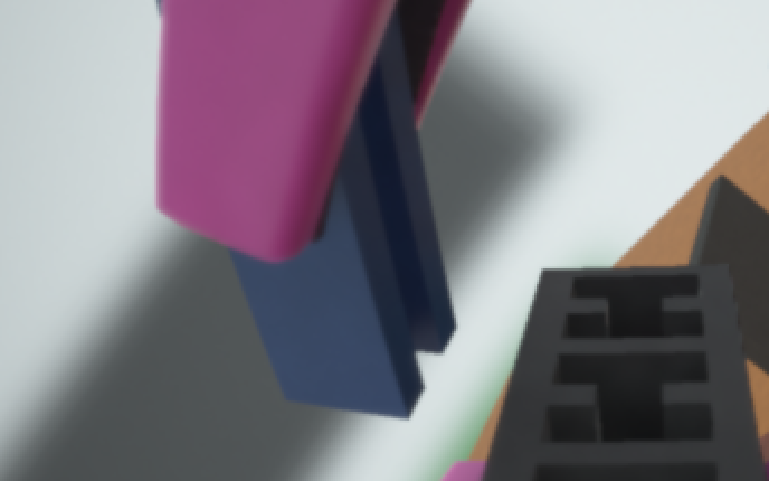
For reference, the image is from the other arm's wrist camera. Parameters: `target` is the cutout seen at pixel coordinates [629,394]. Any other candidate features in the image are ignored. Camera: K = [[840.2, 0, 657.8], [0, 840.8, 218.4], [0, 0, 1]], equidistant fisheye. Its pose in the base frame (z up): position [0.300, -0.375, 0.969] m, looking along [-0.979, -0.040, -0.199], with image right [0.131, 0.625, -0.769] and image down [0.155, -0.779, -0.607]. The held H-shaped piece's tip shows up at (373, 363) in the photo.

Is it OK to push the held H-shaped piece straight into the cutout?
Not yet. Swing the held H-shaped piece's rear end 3° to the right and 10° away from the viewer, pivoting on its leading end. Turn it 9° anticlockwise, as seen from its rear end. Shift the held H-shaped piece 32 mm to the right and 11 mm toward the viewer. Then slide it straight in.
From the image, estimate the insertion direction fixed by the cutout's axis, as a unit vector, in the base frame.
[-0.22, -0.72, -0.66]
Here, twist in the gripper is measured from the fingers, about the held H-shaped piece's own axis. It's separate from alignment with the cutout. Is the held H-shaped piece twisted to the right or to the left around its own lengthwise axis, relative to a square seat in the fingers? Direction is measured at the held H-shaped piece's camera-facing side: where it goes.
left
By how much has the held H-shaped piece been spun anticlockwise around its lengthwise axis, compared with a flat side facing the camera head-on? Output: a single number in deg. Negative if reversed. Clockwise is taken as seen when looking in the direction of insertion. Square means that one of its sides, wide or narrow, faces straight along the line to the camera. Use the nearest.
-36
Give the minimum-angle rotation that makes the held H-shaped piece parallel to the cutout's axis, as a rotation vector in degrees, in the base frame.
[-2, -7, 8]
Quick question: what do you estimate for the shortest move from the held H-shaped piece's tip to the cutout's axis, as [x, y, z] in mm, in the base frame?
[7.9, 20.8, -25.4]
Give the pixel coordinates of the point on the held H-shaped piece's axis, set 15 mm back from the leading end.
(344, 270)
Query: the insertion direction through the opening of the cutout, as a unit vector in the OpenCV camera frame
[0.03, 0.93, 0.37]
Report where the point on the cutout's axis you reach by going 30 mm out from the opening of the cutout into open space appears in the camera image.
(617, 160)
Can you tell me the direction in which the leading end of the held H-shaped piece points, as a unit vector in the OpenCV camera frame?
[0.03, 0.85, 0.53]
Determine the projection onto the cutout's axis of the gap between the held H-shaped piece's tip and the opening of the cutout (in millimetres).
2
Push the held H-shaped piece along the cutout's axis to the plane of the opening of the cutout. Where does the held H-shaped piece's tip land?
(376, 379)
